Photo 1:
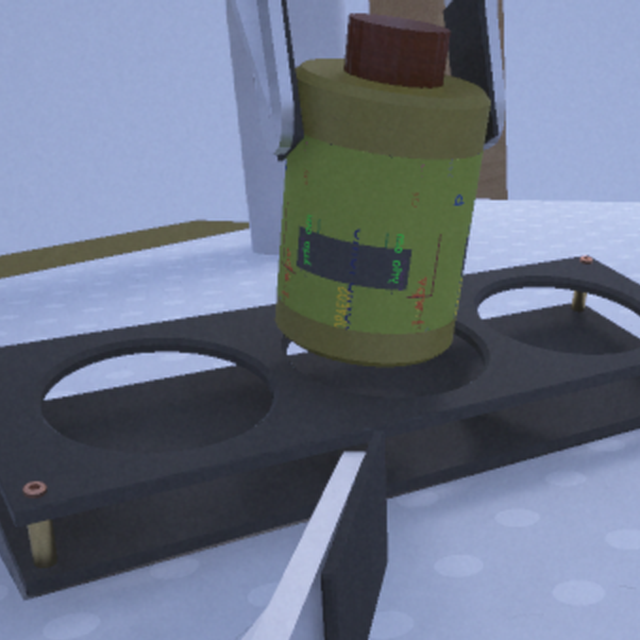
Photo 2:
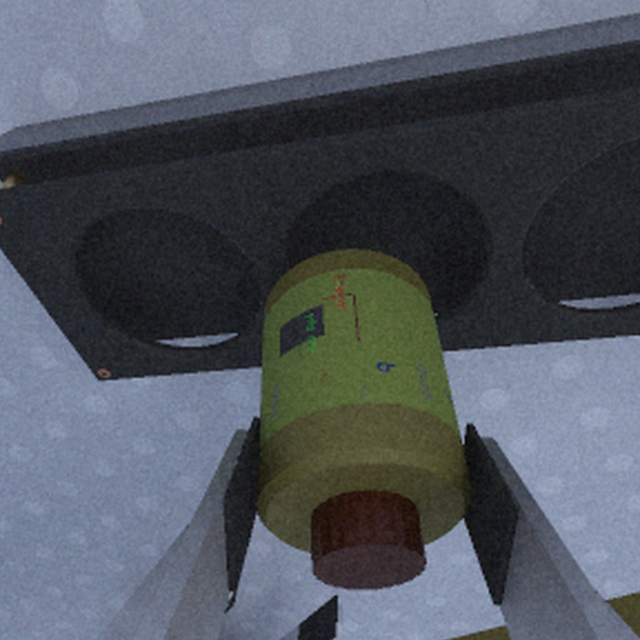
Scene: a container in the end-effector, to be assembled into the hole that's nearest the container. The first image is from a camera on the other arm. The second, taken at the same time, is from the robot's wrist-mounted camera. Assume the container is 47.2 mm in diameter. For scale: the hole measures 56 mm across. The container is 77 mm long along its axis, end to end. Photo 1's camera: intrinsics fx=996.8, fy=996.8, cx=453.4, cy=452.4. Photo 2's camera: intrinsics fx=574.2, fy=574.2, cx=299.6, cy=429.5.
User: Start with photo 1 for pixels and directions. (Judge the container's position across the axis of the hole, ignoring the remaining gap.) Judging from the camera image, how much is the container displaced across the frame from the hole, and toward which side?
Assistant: 6.4 mm toward the left

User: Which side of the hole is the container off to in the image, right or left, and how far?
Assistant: Left, 6.4 mm

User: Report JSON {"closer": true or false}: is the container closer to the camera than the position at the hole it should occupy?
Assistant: {"closer": true}

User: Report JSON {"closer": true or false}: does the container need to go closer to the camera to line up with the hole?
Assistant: {"closer": false}

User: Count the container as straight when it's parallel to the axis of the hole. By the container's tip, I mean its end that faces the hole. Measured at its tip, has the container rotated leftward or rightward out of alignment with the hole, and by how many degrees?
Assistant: Leftward, 3°

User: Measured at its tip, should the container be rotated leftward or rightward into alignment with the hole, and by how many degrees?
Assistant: Rightward, 3°

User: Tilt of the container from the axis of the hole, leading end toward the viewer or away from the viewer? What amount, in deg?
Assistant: toward, 3°

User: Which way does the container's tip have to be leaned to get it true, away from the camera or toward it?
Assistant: Away
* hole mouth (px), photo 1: (386, 346)
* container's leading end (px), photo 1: (364, 332)
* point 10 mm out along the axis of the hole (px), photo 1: (388, 314)
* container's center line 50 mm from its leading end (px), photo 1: (386, 142)
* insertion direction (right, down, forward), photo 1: [-0.10, 0.84, 0.53]
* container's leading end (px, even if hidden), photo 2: (346, 314)
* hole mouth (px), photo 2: (384, 267)
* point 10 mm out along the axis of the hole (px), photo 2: (385, 292)
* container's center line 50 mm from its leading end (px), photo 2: (359, 459)
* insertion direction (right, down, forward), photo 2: [0.06, -0.82, 0.57]
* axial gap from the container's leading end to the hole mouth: 9.7 mm
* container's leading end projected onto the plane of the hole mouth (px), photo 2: (346, 291)
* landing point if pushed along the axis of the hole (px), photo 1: (362, 364)
